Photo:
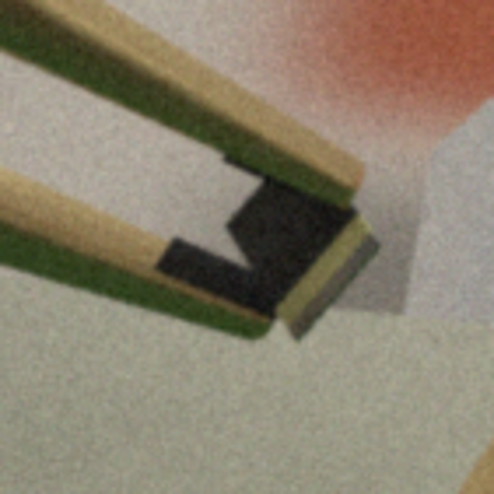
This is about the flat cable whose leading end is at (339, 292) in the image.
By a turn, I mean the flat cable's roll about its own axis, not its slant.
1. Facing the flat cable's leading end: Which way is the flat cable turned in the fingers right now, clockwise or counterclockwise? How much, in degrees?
10 degrees clockwise
